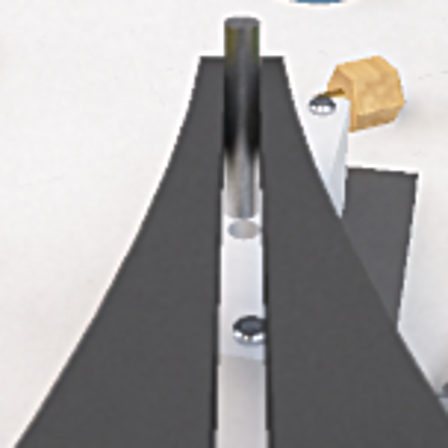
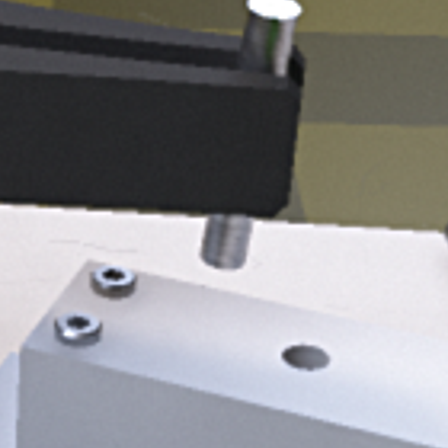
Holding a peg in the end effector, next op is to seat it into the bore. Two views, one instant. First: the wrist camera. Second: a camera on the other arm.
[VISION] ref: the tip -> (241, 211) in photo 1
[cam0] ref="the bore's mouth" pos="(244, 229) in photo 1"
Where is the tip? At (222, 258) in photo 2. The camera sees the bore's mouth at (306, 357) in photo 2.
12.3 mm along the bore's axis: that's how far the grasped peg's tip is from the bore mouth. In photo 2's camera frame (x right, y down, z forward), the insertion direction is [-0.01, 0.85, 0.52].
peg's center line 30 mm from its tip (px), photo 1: (241, 42)
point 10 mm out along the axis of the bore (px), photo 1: (244, 184)
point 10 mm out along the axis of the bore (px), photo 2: (315, 287)
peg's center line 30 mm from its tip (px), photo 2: (268, 32)
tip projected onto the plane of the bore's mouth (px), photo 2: (213, 344)
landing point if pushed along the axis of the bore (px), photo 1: (241, 268)
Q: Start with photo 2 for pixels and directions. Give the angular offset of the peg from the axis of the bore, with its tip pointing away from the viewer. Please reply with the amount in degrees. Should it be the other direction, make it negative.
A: 0
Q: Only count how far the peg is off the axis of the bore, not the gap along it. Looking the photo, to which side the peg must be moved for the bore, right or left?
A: Right
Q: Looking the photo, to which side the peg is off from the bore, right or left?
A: Left
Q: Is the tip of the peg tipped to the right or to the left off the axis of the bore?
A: left
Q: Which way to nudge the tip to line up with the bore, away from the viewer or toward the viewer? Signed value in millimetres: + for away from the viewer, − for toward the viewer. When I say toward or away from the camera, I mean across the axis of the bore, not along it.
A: -0.6
